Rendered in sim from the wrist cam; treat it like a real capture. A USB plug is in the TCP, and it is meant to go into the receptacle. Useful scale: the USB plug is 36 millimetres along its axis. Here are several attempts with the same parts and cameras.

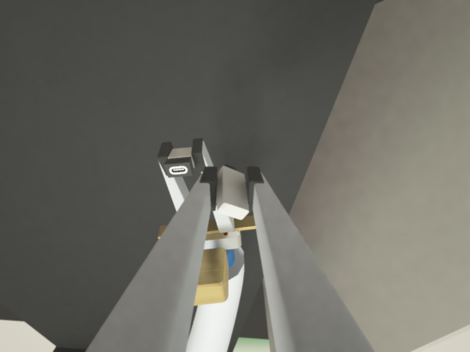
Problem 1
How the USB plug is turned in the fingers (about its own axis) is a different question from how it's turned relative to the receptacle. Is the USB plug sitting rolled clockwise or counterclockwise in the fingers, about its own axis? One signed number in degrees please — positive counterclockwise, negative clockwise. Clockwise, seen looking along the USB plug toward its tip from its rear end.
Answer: -29

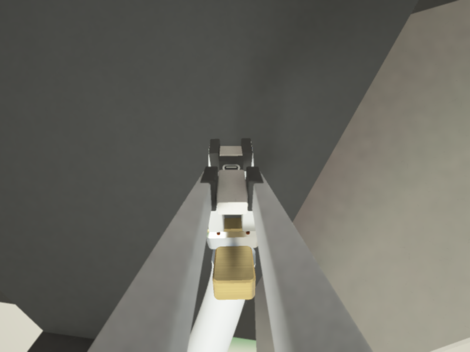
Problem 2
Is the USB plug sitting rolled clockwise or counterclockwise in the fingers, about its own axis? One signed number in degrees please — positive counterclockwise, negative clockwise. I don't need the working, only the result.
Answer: 0
